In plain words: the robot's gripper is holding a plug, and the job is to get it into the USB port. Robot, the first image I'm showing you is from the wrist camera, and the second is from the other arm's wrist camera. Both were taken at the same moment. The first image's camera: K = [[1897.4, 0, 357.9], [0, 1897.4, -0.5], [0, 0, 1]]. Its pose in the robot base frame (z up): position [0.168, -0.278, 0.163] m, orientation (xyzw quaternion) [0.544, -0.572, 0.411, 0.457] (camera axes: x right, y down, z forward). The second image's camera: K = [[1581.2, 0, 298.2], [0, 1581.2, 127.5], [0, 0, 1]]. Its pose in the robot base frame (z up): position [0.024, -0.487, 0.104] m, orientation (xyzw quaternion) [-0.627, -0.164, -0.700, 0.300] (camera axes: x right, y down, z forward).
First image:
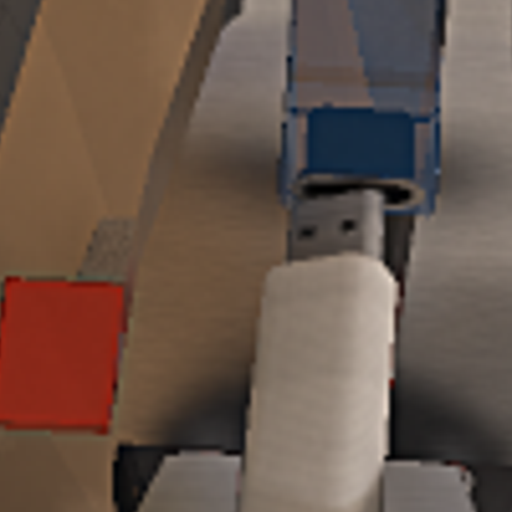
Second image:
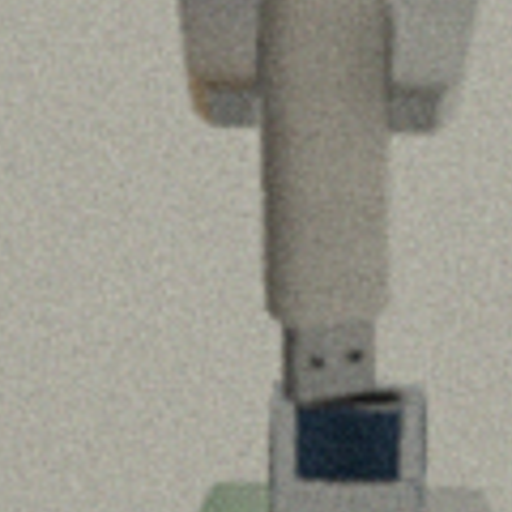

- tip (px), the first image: [337, 201]
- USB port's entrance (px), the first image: [357, 191]
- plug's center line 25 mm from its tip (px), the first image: [311, 494]
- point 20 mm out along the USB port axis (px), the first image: [345, 425]
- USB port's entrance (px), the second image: [348, 397]
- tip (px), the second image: [329, 393]
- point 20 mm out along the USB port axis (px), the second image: [352, 163]
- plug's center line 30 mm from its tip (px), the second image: [324, 32]
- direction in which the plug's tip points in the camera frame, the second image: [0.02, 0.98, 0.18]
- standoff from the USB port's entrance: 1 mm
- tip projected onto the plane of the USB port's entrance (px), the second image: [329, 400]
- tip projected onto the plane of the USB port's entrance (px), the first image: [338, 195]
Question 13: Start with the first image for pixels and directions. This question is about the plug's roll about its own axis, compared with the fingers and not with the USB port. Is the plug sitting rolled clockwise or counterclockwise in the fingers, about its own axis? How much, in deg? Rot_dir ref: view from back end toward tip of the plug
counterclockwise, 27 degrees
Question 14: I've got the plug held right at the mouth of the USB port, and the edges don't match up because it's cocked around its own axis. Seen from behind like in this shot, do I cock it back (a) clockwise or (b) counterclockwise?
a
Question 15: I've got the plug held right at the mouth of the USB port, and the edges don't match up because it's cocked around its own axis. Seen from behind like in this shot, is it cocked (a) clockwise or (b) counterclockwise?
b
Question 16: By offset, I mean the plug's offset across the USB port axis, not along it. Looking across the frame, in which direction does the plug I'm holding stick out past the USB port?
To the left.
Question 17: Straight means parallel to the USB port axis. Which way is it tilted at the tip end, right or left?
right
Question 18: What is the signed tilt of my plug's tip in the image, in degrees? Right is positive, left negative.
2°
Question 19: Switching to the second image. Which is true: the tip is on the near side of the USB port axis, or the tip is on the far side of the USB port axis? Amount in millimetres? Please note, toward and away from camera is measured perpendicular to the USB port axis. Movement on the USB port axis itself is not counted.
near side, 1 mm
